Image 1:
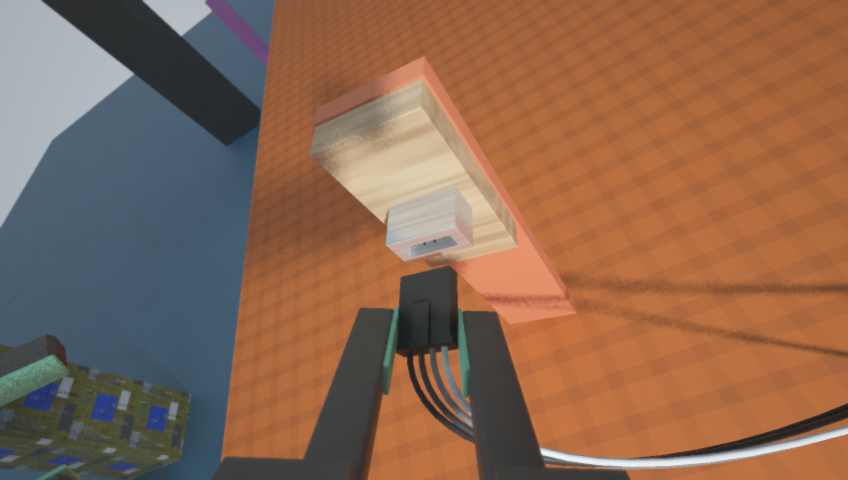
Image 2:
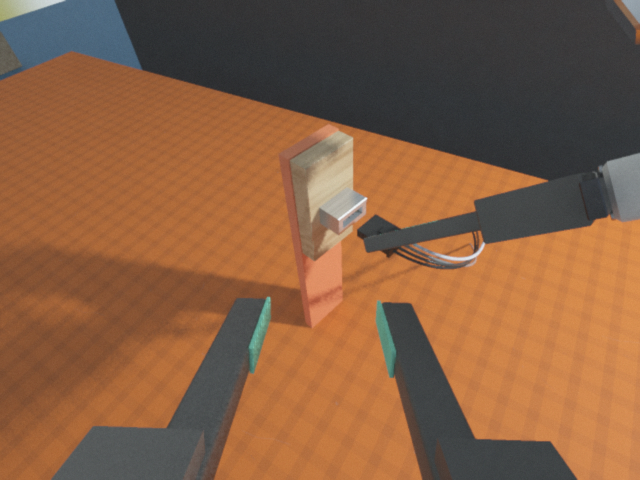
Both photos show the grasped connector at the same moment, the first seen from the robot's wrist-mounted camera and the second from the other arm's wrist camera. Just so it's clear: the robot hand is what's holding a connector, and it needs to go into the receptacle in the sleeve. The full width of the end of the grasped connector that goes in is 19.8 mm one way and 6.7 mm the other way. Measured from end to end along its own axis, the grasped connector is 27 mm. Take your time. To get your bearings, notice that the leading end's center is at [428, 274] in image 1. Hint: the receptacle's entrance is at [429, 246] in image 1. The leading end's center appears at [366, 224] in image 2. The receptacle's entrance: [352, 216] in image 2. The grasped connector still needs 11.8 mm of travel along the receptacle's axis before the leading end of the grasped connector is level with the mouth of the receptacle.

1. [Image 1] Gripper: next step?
It's lined up and straight, so push it straight in.
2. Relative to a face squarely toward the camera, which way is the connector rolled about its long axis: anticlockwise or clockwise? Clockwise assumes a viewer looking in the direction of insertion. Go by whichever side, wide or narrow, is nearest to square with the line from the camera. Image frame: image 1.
anticlockwise
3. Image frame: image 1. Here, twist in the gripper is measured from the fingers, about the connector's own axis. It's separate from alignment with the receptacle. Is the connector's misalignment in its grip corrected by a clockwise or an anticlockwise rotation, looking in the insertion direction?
Clockwise
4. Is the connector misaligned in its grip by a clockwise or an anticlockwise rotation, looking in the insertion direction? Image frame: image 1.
Anticlockwise
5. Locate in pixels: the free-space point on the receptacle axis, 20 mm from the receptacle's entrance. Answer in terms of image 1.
[428, 296]
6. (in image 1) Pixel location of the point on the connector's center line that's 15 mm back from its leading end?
[427, 314]
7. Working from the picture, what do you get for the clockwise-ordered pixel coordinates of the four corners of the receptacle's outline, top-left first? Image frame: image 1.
[401, 248], [449, 235], [458, 244], [410, 257]
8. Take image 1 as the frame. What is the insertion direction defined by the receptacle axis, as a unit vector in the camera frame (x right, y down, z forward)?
[0.03, -0.84, 0.54]
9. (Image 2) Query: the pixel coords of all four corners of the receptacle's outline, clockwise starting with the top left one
[343, 221], [362, 205], [362, 213], [343, 228]
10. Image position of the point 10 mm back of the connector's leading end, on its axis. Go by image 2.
[377, 232]
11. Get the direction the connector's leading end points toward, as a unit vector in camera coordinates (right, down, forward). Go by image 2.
[-0.71, -0.49, 0.50]
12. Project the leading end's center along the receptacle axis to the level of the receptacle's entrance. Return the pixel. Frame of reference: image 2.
[352, 216]
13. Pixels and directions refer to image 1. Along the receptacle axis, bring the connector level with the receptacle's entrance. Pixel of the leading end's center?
[429, 246]
